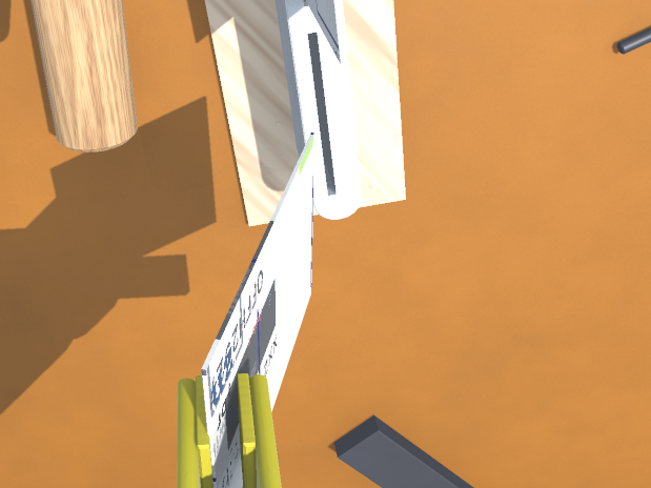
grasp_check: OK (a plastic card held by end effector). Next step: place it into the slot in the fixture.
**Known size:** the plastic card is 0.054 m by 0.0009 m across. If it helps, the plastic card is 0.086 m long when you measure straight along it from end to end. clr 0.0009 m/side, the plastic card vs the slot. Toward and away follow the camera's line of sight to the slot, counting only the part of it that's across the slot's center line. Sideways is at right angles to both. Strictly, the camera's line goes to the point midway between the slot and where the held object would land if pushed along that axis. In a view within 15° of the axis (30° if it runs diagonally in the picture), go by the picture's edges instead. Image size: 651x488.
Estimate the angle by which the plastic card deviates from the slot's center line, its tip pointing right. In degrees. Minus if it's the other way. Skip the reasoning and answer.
+20
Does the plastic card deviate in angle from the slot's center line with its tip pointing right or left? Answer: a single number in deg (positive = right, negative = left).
+20
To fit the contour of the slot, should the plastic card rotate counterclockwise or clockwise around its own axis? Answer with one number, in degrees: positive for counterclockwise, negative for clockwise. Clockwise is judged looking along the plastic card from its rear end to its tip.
+8
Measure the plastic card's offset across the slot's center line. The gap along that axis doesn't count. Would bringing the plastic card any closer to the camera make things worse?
No
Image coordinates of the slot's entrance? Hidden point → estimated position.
(322, 118)
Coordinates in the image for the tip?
(311, 217)
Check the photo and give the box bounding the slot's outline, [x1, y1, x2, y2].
[307, 31, 336, 195]
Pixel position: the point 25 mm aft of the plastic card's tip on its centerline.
(290, 272)
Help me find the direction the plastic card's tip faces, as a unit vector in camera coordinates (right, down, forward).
[0.36, -0.52, 0.78]
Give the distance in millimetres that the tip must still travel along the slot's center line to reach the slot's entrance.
34.7 mm
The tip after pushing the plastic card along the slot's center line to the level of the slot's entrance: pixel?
(295, 160)
